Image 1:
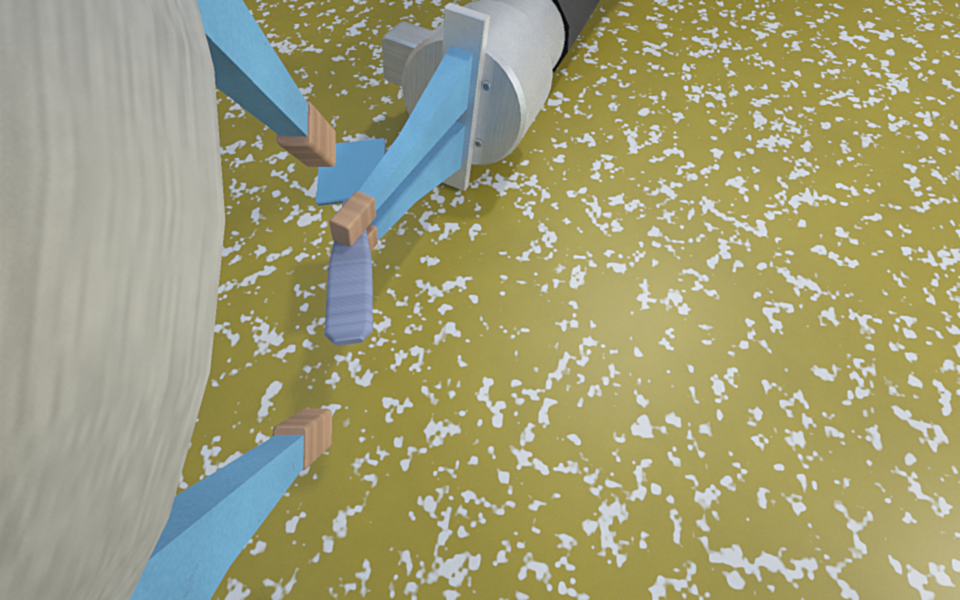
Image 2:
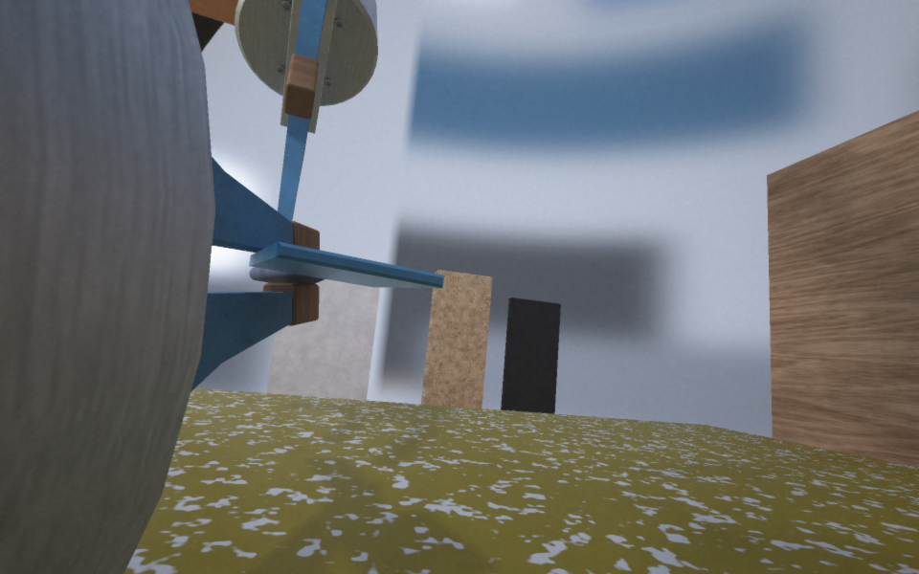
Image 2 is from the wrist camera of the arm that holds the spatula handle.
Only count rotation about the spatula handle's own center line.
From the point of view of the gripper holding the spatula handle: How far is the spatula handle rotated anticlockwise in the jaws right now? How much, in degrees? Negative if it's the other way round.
-9
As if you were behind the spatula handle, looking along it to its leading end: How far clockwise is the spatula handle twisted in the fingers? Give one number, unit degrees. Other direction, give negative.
+9
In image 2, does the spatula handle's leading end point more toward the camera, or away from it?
Away
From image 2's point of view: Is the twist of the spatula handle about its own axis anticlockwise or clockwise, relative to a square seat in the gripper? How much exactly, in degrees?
Clockwise, 9°
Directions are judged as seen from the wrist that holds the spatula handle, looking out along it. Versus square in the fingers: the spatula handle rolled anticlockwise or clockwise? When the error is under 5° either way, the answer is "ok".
Clockwise
